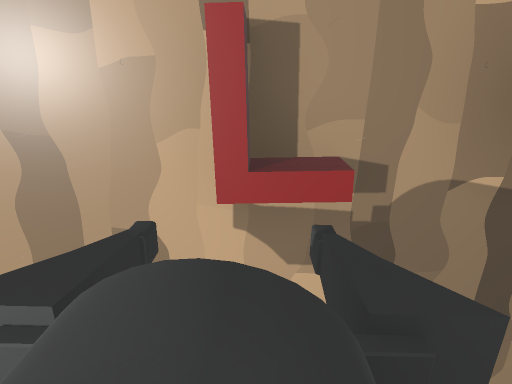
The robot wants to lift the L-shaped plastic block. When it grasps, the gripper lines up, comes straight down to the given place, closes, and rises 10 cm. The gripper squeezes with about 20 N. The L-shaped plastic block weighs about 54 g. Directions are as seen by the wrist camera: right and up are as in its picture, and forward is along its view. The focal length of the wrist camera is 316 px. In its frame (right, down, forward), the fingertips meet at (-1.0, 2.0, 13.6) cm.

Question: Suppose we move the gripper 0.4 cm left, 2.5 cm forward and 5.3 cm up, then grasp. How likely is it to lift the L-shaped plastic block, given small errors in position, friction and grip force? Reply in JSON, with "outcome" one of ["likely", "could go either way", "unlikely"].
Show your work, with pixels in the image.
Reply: Open fingertips: (165, 127) and (294, 129)
Their height above the table: 0.6 cm
Way in: clear.
The fingers overlap it by 2.4 cm from their tips.
Width at the pads: 1.4 cm
Once gripped, the pads press on it head-on.
Weight: about 54 g
Center of mass: (256, 136), 1.1 cm horizontally from the middle of where it's gripped
The pads can hold that.
Answer: {"outcome": "likely"}

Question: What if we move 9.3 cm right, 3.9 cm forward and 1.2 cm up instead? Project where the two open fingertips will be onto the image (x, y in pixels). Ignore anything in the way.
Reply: (347, 205) and (466, 207)

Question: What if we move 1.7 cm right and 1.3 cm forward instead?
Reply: (202, 233) and (342, 236)
